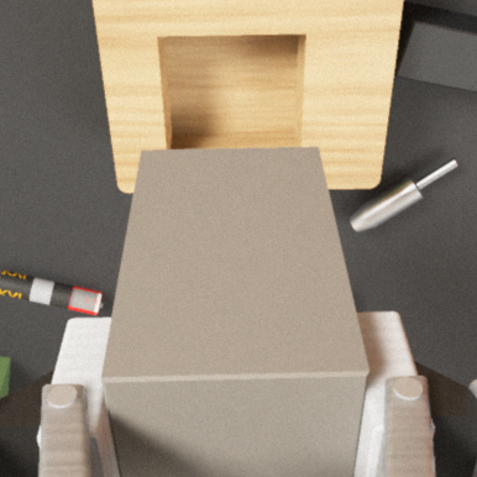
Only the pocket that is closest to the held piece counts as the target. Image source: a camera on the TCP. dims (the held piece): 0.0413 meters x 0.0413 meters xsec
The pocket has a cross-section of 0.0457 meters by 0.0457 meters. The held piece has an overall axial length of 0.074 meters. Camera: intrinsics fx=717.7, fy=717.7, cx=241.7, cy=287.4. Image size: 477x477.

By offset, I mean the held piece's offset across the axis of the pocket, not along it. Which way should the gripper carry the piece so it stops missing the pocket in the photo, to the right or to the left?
It should carry it to the right.
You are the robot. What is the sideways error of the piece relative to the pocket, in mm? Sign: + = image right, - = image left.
-1.2 mm
